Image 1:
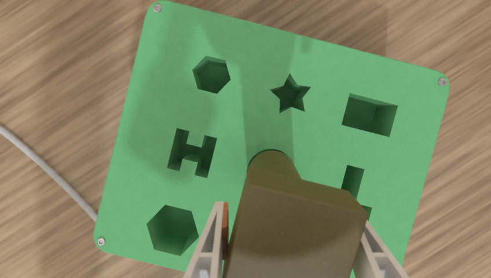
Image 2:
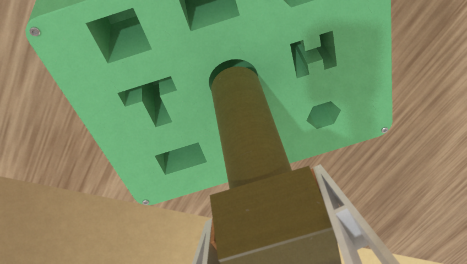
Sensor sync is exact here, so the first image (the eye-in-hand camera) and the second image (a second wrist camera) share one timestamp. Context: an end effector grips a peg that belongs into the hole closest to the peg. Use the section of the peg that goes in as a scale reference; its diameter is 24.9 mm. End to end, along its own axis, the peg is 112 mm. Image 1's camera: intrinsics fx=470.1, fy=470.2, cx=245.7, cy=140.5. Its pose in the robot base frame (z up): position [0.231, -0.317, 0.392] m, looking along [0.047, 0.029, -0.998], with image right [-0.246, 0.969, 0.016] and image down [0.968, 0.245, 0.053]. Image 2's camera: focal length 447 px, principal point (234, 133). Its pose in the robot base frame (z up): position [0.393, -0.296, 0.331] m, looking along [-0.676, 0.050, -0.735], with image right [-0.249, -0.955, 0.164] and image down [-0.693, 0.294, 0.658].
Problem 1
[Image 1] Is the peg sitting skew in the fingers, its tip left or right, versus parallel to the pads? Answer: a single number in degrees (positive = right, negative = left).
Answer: 0
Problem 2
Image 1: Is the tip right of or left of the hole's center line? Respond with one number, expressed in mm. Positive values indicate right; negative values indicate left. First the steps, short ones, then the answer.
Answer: Tip at (271, 174), hole at (270, 172)
Gap along the axis ≈ 6.8 mm
Pushed straight in, it lands at (270, 172)
Its miss has a component of 0.1 px left
Scale that way ≈ 1.89 px/mm
Offset = 0.1 / 1.89 = 0.1 mm
Answer: -0.1
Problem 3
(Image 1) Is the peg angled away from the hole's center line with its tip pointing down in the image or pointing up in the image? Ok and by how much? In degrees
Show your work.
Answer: Tip at (271, 174)
50 mm back along its center line: (278, 199)
If it were straight, that would be at (280, 189)
The difference has a component of 10.1 px down in the image
At about 2.42 px/mm, that's 10.1 / 2.42 = 4.2 mm
Its tail end leans asin(4.2 / 50) = 5° that way, so its tip points up in the image
Answer: 5 degrees up
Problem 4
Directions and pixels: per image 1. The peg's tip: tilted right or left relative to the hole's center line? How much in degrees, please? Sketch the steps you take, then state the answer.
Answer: Tip at (271, 174)
50 mm back along its center line: (278, 199)
If it were straight, that would be at (280, 189)
The difference has a component of 2.0 px left
At about 2.44 px/mm, that's 2.0 / 2.44 = 0.8 mm
Its tail end leans asin(0.8 / 50) = 1° that way, so its tip points right
Answer: 1 degree right
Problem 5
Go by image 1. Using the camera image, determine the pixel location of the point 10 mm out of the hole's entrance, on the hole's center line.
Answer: (272, 175)
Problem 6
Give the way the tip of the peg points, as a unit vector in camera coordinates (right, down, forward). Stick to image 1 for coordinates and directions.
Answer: [0.00, -0.14, 0.99]
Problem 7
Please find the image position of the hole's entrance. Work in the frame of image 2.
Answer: (233, 80)
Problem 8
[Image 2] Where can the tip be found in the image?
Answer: (235, 88)
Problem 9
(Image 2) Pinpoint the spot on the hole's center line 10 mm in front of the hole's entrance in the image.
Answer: (236, 92)
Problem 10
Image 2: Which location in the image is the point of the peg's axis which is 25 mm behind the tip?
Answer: (243, 116)
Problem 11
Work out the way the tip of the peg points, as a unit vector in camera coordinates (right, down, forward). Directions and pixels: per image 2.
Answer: [-0.14, -0.60, 0.79]
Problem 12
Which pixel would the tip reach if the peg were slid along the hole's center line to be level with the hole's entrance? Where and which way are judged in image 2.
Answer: (233, 80)
